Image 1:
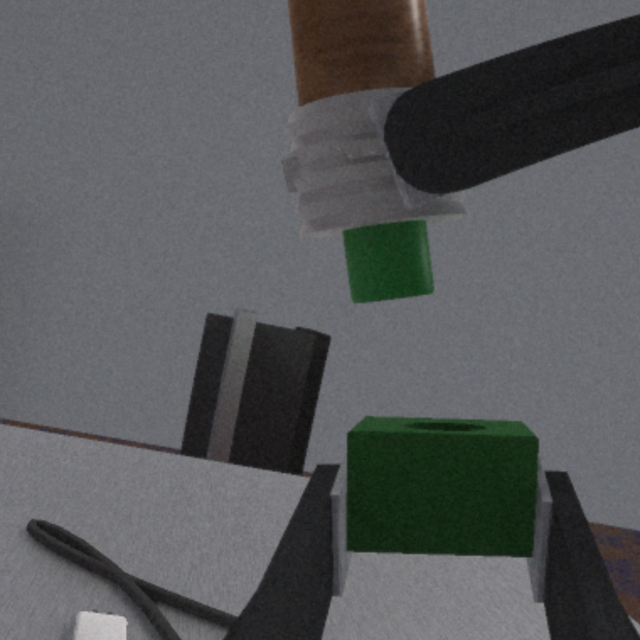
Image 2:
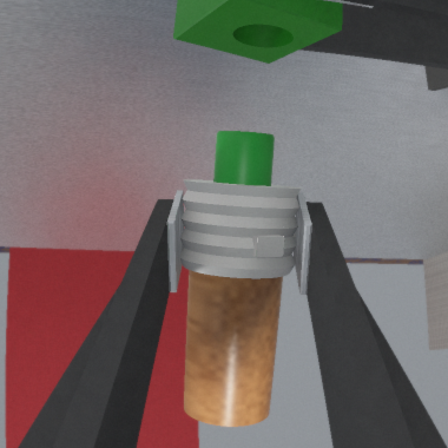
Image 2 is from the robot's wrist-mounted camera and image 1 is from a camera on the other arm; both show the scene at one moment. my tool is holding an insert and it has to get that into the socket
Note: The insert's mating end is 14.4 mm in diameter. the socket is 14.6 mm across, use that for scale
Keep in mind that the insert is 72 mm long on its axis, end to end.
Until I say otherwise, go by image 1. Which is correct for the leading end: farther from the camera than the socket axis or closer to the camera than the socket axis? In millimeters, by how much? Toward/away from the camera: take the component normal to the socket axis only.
2 mm closer
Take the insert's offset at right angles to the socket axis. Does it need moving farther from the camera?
Yes.
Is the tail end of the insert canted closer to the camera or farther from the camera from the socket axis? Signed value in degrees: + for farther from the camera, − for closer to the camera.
-5.0
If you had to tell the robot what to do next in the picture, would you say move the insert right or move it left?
I'd say move it right.
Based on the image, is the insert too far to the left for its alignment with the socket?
Yes
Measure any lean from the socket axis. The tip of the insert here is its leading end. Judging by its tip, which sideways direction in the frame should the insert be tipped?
Left
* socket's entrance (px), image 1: (445, 426)
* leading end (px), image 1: (393, 298)
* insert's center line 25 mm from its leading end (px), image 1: (375, 155)
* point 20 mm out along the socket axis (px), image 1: (448, 312)
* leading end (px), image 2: (245, 133)
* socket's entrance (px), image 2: (263, 36)
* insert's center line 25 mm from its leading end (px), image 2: (238, 233)
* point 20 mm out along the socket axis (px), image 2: (257, 115)
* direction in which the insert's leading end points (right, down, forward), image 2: [0.07, -0.99, -0.11]
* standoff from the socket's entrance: 22 mm
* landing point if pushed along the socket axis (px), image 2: (252, 49)
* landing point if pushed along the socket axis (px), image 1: (389, 426)
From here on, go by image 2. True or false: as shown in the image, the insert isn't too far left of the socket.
False
